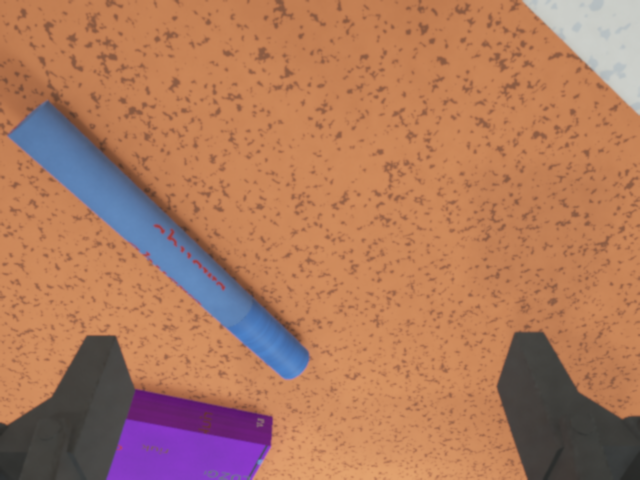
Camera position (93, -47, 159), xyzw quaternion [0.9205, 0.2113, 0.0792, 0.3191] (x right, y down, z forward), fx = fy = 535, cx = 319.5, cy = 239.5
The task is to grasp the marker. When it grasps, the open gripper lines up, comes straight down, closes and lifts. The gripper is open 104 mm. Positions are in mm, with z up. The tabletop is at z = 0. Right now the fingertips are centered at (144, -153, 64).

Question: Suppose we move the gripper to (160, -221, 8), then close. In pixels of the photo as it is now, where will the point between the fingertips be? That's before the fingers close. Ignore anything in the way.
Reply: (279, 358)

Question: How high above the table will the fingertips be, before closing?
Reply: 8 mm

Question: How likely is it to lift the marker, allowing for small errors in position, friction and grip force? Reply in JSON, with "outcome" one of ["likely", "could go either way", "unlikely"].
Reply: {"outcome": "could go either way"}
